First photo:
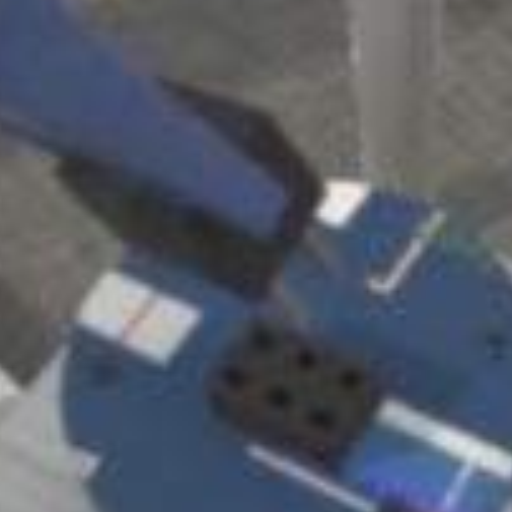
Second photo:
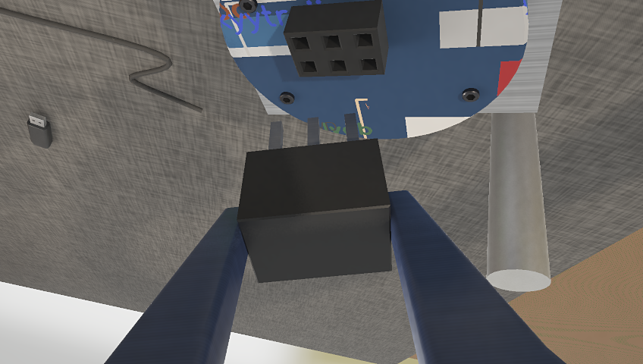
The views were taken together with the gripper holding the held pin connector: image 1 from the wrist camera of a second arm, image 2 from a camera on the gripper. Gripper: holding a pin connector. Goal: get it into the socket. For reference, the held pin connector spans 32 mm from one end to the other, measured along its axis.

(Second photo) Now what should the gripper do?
Tilt the pin connector's rear end 8.6° to the left and 19.5° further from the camera, pivoting on its leading end. Roll it 5.2° anticlockwise, as seen from its rear end. Then guide it straight in.
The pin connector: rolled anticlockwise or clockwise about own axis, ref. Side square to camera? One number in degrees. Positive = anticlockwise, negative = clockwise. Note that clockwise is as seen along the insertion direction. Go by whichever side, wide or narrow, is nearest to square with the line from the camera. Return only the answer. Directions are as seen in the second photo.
5.5
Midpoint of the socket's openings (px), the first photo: (291, 375)
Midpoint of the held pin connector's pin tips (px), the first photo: (274, 274)
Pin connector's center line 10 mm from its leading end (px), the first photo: (240, 237)
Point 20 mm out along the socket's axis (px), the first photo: (277, 297)
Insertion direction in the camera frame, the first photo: [-0.01, 0.54, 0.84]
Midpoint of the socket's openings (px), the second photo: (334, 55)
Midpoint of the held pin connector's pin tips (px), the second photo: (315, 136)
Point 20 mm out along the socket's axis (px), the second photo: (320, 117)
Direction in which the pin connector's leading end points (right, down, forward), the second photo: [-0.03, -0.66, 0.75]
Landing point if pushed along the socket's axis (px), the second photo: (334, 55)
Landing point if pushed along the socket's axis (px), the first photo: (291, 375)
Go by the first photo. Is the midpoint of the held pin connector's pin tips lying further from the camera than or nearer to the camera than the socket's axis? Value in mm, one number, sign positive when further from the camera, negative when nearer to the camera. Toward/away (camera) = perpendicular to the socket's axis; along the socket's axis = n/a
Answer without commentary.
-0.1
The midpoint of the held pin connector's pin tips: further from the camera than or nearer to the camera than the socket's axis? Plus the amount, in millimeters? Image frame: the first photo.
0.1 mm nearer
